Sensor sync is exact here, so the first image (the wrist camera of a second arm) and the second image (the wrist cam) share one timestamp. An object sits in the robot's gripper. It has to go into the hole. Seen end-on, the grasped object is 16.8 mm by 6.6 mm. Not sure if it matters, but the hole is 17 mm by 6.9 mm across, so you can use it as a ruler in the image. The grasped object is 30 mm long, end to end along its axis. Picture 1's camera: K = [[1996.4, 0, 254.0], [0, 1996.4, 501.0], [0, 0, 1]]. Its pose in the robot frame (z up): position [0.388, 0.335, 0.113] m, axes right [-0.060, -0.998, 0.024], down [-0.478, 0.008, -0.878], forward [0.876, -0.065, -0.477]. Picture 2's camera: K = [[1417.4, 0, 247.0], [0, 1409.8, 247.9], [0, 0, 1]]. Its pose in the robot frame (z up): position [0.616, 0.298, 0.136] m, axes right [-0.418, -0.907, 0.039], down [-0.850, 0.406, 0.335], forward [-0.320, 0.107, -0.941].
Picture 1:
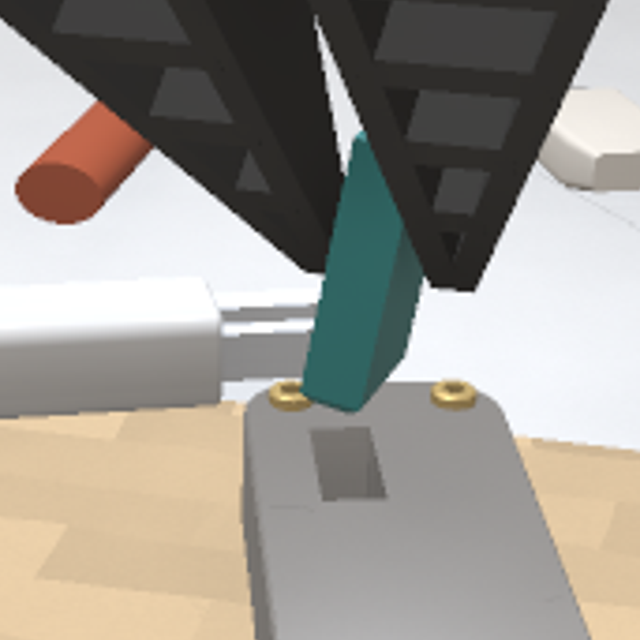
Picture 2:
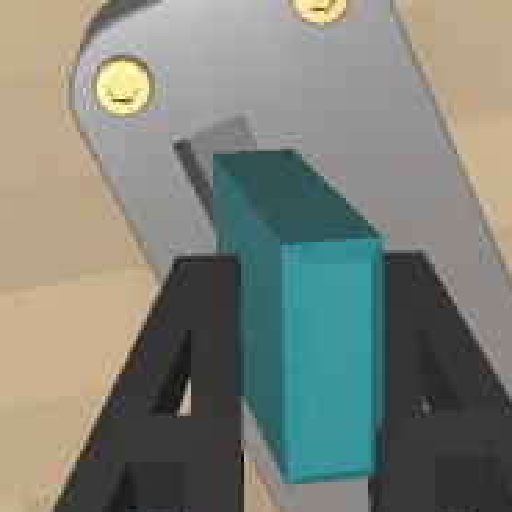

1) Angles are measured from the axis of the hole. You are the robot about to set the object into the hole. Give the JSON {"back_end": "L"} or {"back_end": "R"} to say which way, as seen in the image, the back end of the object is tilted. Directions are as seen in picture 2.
{"back_end": "R"}
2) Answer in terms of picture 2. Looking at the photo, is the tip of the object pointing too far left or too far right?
It's pointing too far left.
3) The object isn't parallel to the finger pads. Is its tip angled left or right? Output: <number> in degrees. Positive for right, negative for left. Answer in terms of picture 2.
-11
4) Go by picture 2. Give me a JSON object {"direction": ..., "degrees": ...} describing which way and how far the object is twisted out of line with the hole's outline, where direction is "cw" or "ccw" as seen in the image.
{"direction": "cw", "degrees": 24}
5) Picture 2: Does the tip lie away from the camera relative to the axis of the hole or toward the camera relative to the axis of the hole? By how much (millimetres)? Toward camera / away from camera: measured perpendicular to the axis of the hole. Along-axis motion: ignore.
0 mm
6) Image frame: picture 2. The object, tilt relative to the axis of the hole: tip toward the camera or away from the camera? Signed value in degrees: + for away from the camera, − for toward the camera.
2
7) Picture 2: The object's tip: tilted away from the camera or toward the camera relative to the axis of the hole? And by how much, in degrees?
away, 2°
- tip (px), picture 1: (351, 383)
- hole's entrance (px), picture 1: (346, 462)
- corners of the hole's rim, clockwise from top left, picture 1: (308, 427), (369, 427), (387, 500), (322, 500)
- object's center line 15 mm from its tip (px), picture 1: (381, 252)
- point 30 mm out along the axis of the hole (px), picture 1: (360, 198)
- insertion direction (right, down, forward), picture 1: [-0.02, 0.88, 0.48]
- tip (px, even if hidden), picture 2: (252, 245)
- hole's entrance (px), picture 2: (247, 211)
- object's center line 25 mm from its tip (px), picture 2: (321, 345)
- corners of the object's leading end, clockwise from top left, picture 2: (224, 163), (275, 160), (278, 323), (229, 327)
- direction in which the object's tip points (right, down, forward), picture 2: [-0.18, -0.27, 0.94]
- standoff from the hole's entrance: 9 mm
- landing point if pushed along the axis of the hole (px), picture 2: (248, 210)
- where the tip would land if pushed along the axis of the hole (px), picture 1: (347, 462)
